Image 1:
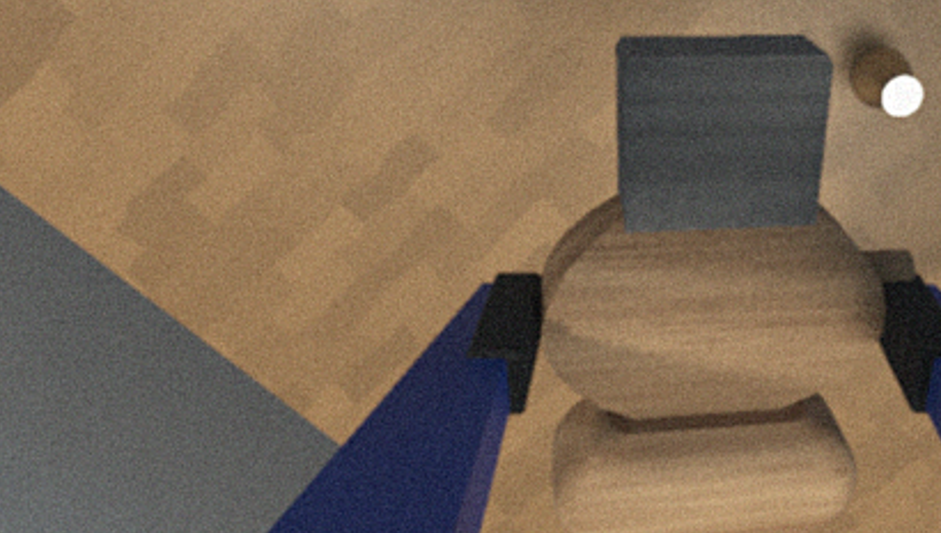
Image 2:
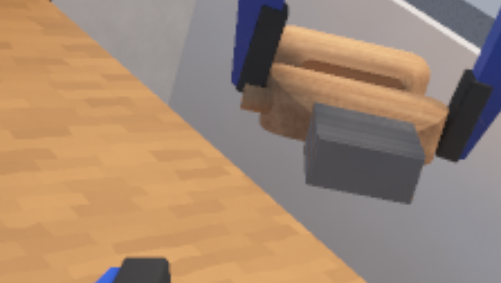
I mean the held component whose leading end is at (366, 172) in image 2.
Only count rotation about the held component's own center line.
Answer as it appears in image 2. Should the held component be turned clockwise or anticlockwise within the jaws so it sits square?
clockwise

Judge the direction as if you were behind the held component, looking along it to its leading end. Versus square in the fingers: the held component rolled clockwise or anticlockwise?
clockwise
